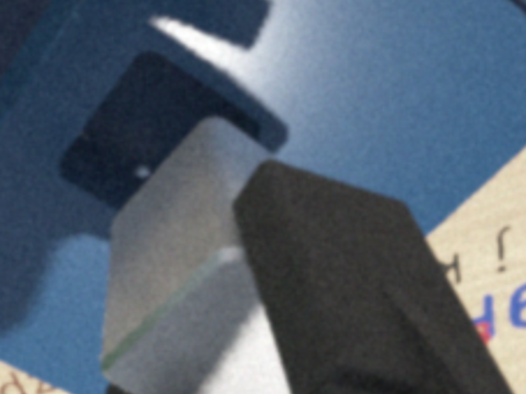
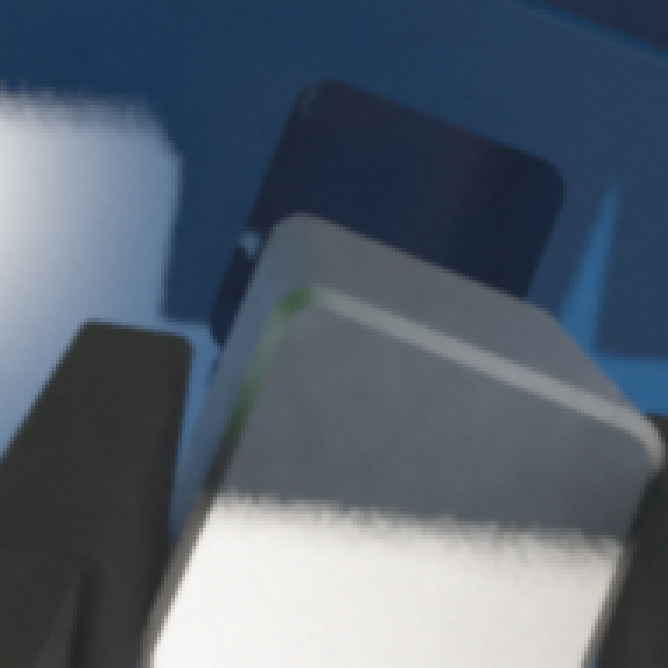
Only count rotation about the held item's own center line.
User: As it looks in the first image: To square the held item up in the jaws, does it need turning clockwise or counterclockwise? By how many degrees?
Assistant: 13° counterclockwise

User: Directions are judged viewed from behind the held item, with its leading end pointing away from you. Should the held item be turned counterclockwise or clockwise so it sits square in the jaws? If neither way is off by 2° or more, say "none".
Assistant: counterclockwise
